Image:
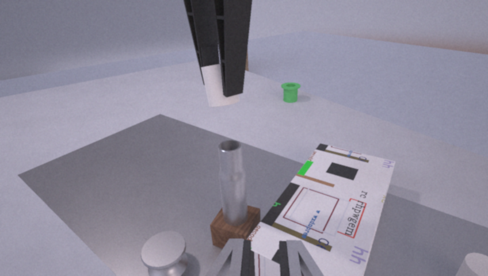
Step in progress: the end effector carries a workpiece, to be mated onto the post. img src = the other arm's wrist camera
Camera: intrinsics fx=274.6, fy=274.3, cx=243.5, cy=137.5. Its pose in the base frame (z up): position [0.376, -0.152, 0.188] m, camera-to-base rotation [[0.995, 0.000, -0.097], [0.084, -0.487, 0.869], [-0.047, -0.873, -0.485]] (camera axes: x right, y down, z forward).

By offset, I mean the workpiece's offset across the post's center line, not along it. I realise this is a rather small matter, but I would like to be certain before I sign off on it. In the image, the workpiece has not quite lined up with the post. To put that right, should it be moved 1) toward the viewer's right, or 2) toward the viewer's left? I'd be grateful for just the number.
1

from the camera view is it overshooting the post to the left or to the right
to the left

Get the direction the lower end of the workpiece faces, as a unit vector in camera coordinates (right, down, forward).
[0.17, 0.95, 0.27]

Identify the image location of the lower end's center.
(224, 103)

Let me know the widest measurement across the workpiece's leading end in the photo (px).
31

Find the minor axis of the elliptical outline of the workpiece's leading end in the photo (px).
4

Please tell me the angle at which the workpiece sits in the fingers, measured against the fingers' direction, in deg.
15

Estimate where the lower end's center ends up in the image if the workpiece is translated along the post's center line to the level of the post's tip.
(228, 144)

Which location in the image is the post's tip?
(229, 145)

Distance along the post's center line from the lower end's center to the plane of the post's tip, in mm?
30.5 mm

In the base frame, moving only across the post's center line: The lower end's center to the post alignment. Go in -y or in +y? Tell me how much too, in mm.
1.7 mm -y

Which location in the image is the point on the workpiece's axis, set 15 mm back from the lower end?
(220, 80)

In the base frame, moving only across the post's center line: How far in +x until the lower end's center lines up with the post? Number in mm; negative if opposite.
+1.4

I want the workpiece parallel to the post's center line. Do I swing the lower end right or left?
Left

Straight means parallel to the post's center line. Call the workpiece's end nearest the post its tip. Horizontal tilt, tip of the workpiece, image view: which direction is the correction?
Left

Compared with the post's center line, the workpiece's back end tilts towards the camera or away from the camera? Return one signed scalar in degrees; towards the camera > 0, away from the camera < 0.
-14

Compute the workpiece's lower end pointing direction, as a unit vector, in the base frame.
[0.15, -0.22, -0.96]

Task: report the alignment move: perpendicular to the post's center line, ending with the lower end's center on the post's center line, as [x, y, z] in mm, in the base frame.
[1.4, -1.7, 0.0]

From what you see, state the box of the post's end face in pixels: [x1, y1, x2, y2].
[218, 139, 241, 151]

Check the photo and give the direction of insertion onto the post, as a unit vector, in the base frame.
[0.00, 0.00, -1.00]
